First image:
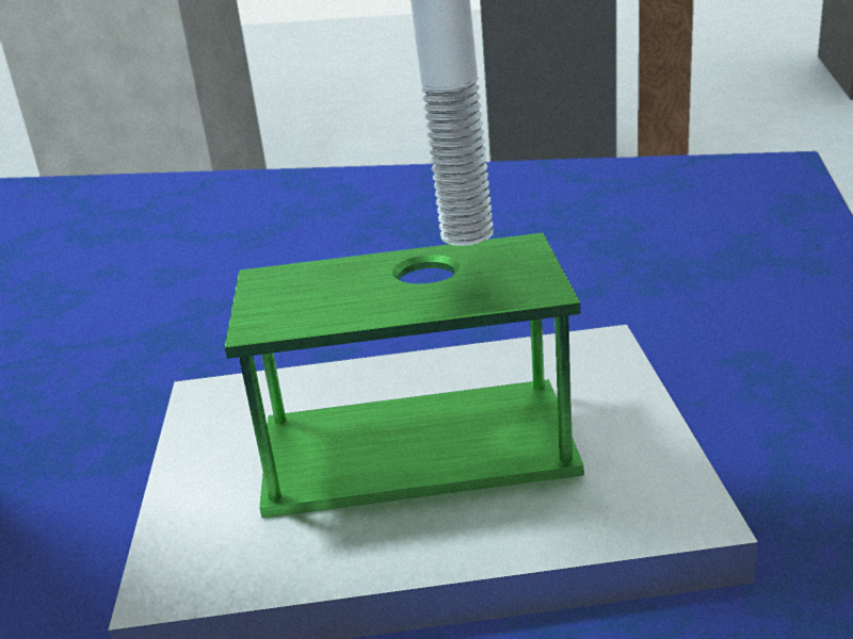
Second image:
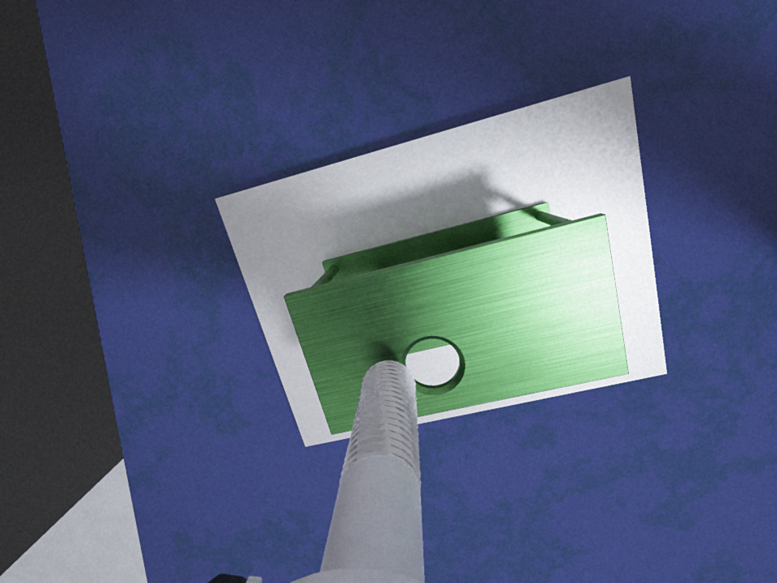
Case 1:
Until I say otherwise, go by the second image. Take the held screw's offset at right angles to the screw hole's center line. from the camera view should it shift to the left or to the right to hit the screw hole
to the right
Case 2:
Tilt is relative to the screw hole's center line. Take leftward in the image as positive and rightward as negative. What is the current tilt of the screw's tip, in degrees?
2°
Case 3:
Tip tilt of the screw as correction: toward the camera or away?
As correction, the tip should be tilted 2° toward the camera.
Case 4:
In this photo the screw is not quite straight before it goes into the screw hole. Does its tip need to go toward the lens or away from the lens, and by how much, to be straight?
Toward the lens, 2°
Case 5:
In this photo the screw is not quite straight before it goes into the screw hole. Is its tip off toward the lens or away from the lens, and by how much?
Away from the lens, 2°
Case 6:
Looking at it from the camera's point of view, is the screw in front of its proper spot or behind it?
behind
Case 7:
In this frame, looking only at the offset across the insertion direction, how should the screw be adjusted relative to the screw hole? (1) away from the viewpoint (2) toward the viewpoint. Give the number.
2
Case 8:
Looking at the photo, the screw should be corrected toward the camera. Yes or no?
Yes
